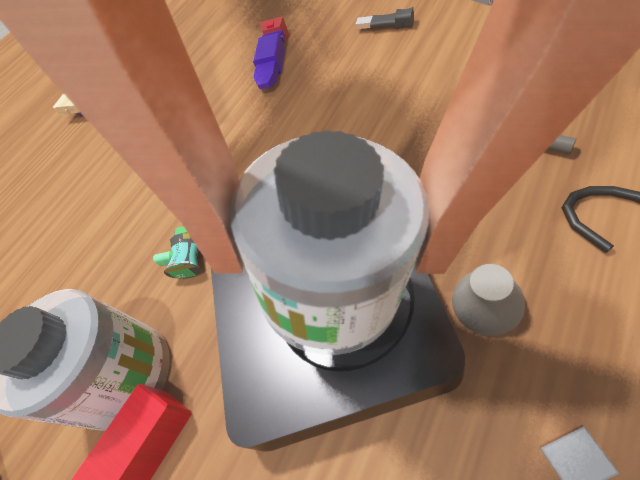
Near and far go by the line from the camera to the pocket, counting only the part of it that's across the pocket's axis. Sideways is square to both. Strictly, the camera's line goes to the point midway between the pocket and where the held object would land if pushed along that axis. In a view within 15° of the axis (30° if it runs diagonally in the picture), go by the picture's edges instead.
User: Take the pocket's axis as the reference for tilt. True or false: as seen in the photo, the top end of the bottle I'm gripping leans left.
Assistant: False
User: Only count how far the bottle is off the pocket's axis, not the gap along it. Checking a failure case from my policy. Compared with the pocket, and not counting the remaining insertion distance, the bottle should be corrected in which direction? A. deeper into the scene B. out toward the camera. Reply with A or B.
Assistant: A
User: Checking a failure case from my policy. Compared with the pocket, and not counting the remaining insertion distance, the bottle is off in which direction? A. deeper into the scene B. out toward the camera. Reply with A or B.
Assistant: B
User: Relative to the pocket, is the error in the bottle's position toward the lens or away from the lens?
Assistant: Toward the lens
